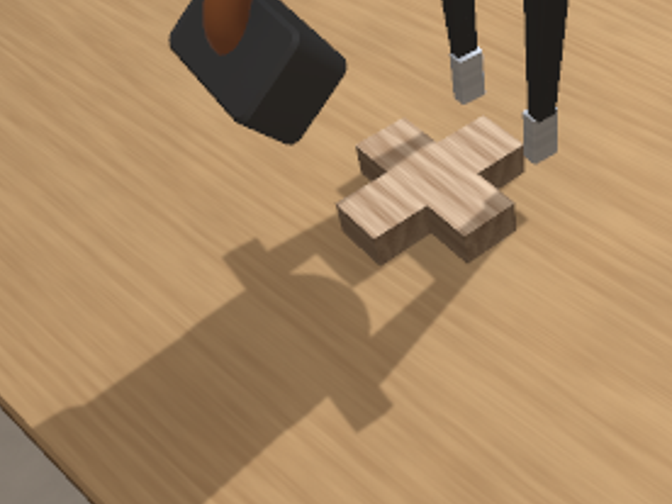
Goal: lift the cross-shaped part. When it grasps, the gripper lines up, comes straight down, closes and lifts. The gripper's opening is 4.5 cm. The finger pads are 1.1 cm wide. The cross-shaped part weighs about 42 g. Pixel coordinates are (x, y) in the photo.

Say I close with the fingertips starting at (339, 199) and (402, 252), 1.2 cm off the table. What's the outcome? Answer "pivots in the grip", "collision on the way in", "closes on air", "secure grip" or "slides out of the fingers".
secure grip
